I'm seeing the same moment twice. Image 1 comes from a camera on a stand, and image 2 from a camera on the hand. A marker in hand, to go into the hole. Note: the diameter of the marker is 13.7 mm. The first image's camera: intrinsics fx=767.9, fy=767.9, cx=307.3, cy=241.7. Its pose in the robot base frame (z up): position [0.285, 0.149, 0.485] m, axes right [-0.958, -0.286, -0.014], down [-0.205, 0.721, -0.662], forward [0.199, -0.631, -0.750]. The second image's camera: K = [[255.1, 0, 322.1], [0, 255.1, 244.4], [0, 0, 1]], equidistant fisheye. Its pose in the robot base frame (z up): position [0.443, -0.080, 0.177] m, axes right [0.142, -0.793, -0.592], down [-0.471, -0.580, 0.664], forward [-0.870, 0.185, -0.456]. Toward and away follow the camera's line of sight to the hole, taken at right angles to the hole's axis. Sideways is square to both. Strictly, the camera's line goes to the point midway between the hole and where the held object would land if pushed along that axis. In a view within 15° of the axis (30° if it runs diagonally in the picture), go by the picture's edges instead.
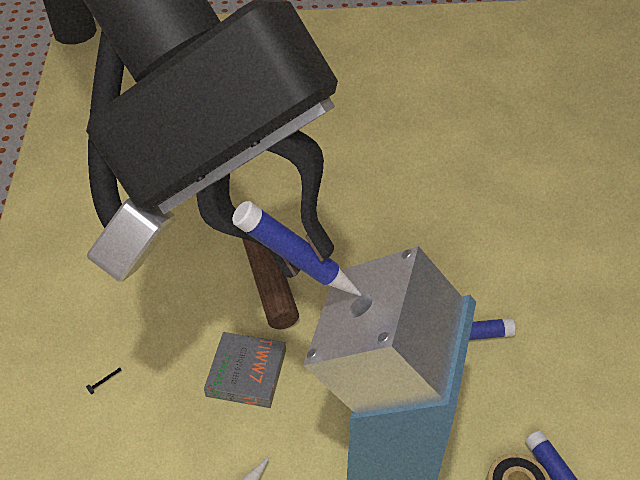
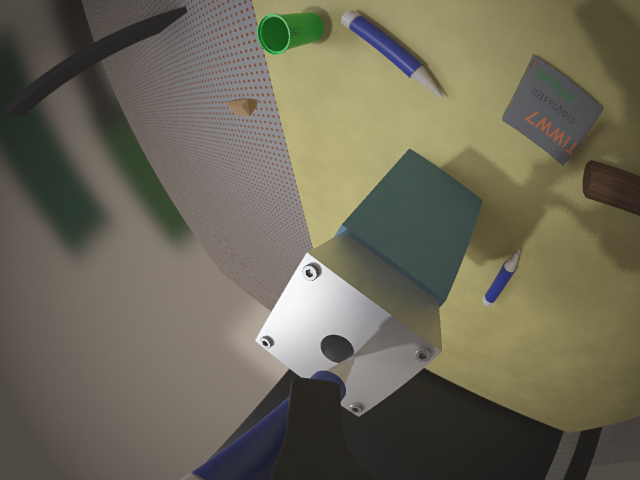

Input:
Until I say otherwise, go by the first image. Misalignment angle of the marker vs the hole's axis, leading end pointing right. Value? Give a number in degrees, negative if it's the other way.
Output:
9
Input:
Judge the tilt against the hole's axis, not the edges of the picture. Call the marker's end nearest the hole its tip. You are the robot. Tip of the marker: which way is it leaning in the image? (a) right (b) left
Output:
a
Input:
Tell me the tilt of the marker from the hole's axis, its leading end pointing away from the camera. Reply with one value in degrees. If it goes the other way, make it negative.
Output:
4
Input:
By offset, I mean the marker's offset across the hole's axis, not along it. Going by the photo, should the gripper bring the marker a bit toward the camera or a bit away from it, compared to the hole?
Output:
A bit toward the camera, 7 mm.
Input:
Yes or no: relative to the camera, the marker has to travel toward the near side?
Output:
Yes
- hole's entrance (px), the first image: (360, 305)
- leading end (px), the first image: (360, 295)
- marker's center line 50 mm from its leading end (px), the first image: (295, 249)
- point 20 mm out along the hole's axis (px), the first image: (338, 282)
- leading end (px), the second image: (354, 356)
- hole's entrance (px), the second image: (336, 349)
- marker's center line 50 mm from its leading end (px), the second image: (286, 430)
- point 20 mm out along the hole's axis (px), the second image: (319, 378)
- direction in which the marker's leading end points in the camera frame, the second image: [0.47, -0.07, 0.88]
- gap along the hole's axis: 0 mm
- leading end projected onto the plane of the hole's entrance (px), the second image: (354, 356)
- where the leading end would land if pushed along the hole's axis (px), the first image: (360, 295)
